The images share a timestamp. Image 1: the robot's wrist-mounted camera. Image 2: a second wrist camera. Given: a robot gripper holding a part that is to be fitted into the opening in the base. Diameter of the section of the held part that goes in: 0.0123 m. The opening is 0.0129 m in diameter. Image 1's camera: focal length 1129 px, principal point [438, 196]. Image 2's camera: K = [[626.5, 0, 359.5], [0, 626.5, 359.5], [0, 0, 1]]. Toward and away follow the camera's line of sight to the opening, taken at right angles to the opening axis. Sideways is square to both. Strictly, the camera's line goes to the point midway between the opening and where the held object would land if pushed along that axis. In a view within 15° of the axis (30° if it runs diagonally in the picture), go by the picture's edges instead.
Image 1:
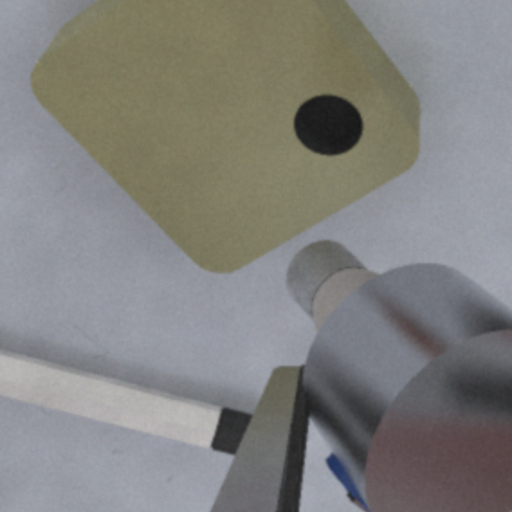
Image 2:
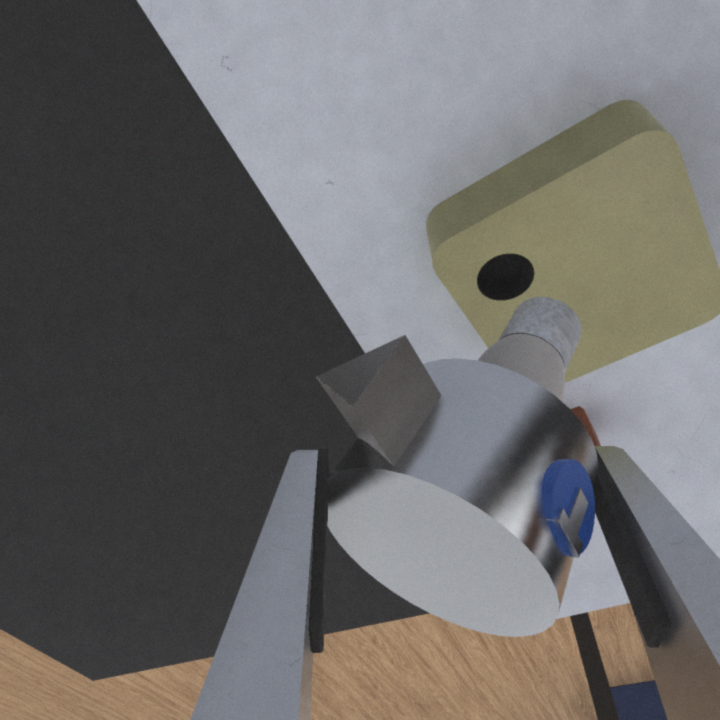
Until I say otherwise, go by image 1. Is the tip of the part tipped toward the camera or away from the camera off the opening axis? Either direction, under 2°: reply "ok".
away
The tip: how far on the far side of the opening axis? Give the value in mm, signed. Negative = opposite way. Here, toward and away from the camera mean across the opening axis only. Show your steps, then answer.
Image 1: tip at [318, 271], opening at [328, 125]
Image 2: tip at [547, 323], opening at [505, 277]
Let g be the gap along the axis, d the offset away from image 1's camera, and s the offset to the right in image 1
s ≈ 2.0 mm
In image 1 it looks 24.5 mm out along the axis: 0.48 g + 0.88 d - 0.01 s = 24.5
In image 2 it looks 10.2 mm out along the axis: 0.6 g - 0.66 d - 0.44 s = 10.2
Solving: g = 30.7 mm, d = 11.1 mm
So: 11.1
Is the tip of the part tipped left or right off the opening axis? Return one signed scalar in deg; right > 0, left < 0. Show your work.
Tip at [318, 271]
50 mm back along its center line: [474, 437]
If it were straight, that would be at [286, 495]
The difference has a component of 179.1 px right
At about 7.51 px/mm, that's 179.1 / 7.51 = 23.8 mm
Its rear end leans asin(23.8 / 50) = 28° that way, so its tip points left
So: -28
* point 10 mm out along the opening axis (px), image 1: [324, 152]
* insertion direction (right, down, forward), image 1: [-0.01, -0.53, 0.85]
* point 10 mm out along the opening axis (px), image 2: [514, 304]
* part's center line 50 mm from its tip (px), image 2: [430, 554]
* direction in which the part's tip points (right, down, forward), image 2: [0.48, -0.64, 0.60]
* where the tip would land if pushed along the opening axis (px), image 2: [513, 234]
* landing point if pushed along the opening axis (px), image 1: [331, 177]
